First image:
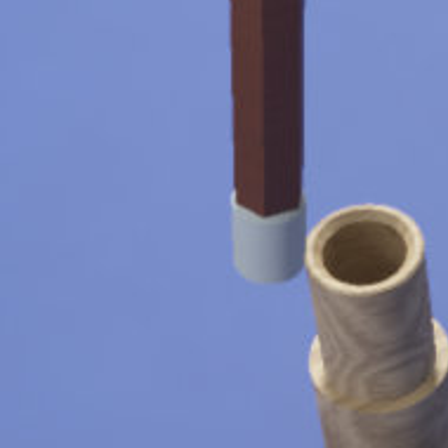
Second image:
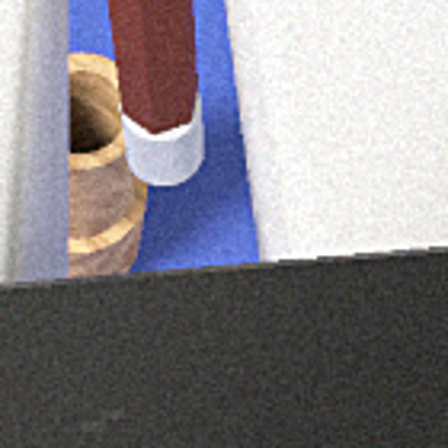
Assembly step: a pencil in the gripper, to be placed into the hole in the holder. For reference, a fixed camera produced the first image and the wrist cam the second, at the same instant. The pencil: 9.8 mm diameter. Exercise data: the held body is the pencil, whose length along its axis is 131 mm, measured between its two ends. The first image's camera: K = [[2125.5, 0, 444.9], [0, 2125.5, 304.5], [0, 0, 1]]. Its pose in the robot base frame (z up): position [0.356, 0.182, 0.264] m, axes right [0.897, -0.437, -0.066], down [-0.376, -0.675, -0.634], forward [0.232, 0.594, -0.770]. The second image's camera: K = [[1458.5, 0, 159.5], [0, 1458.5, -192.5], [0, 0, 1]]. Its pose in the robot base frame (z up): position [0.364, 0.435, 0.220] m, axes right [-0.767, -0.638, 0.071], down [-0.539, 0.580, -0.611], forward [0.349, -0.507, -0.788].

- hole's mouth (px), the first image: [363, 247]
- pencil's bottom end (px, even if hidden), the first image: [269, 264]
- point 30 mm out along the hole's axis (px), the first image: [340, 93]
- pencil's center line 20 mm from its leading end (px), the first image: [268, 153]
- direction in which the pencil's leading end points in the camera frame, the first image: [-0.05, 0.69, 0.72]
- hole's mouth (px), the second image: [81, 107]
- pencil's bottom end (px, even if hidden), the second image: [165, 154]
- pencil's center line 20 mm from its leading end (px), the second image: [157, 69]
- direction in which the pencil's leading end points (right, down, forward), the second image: [0.05, 0.67, 0.74]
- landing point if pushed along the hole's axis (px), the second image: [162, 170]
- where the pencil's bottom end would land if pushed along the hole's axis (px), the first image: [274, 286]
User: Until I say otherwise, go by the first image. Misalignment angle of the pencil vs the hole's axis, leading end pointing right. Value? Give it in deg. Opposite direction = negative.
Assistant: -8
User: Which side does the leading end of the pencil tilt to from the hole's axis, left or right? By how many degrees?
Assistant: 8° left
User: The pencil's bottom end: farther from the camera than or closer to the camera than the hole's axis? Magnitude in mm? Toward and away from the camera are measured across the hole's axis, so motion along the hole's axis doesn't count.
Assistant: 4.2 mm closer
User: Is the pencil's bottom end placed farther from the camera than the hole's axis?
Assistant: no
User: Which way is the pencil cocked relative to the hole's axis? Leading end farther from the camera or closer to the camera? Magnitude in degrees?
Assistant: 3° closer
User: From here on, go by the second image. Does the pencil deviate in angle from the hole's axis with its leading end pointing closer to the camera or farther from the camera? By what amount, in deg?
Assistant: 4° closer
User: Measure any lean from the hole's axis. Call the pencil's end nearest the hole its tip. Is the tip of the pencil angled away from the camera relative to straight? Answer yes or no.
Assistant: no
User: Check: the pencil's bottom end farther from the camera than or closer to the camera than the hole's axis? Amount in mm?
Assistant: 7.4 mm closer
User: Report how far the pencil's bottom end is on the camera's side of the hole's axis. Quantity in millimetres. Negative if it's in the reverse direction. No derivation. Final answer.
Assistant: 7.4
